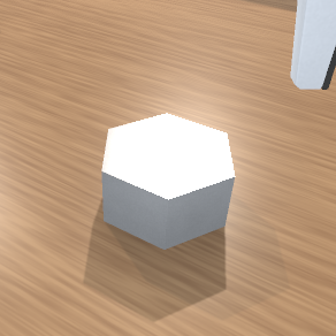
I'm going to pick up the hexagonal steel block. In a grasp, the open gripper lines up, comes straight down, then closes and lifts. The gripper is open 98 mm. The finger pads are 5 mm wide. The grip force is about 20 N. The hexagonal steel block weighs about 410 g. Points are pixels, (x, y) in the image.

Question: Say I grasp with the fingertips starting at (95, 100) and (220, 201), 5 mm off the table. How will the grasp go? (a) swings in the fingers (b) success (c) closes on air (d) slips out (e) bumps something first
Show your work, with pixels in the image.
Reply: Way in: a finger hits the hexagonal steel block at (224, 165).
Answer: e
